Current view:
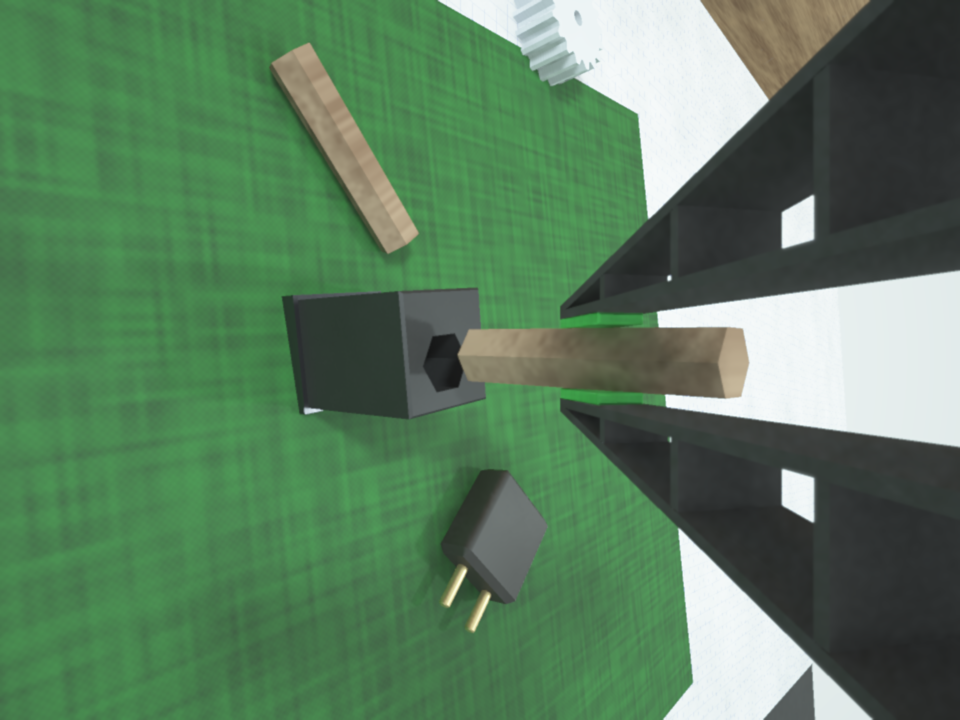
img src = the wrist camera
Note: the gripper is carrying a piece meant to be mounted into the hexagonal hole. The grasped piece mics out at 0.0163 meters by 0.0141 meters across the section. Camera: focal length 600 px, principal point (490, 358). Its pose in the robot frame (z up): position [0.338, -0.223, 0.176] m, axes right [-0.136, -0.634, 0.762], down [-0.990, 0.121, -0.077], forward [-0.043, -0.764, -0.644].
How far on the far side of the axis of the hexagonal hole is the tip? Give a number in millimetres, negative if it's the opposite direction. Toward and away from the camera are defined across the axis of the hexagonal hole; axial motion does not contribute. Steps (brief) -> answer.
Tip at (478, 355), hexagonal hole at (445, 362)
Gap along the axis ≈ 12.4 mm
Pushed straight in, it lands at (446, 355)
Its miss has a component of 0.8 px to the far side
Scale that way ≈ 2.37 px/mm
Offset = 0.8 / 2.37 = 0.3 mm
So: 0.3
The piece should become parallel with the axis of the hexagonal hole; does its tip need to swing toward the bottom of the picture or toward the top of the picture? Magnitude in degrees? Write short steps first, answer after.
Tip at (478, 355)
50 mm back along its center line: (640, 360)
If it were straight, that would be at (646, 357)
The difference has a component of 3.1 px toward the bottom of the picture
At about 4.46 px/mm, that's 3.1 / 4.46 = 0.7 mm
Its rear end leans asin(0.7 / 50) = 1° that way, so its tip points toward the top of the picture
So: 1° down
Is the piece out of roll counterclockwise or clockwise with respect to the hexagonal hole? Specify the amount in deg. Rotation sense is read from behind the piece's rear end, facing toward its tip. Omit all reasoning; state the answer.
7° clockwise
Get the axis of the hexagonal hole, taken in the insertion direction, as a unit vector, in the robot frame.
[0.09, 0.00, -1.00]
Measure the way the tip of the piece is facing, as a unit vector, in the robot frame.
[0.09, -0.06, -0.99]
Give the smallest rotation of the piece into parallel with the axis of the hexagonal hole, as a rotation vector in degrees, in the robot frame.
[4, 0, 0]
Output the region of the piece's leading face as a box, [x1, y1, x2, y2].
[459, 329, 497, 380]
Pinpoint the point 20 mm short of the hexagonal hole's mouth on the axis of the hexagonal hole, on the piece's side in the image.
(499, 363)
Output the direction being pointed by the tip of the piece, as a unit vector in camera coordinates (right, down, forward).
[-0.73, -0.02, 0.68]
